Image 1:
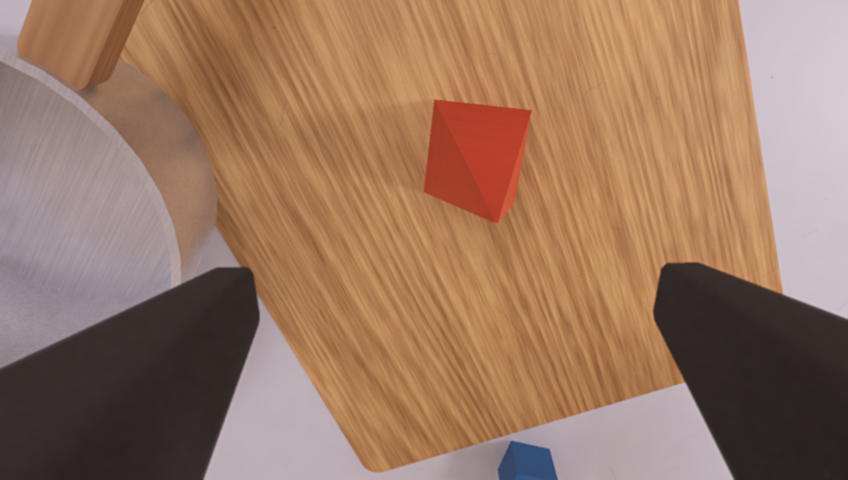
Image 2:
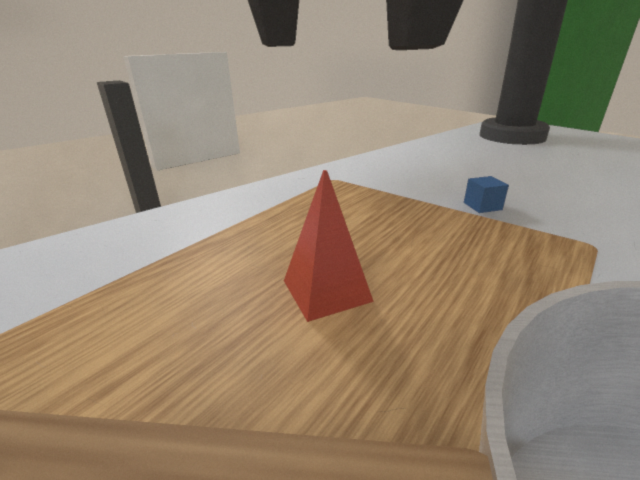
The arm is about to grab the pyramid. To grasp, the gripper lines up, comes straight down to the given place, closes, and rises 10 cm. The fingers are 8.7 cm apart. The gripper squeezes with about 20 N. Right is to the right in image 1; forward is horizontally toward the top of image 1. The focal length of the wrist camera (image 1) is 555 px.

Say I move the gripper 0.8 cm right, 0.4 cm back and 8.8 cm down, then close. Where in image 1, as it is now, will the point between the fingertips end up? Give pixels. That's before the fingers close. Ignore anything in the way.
(465, 179)

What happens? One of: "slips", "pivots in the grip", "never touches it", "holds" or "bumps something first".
holds
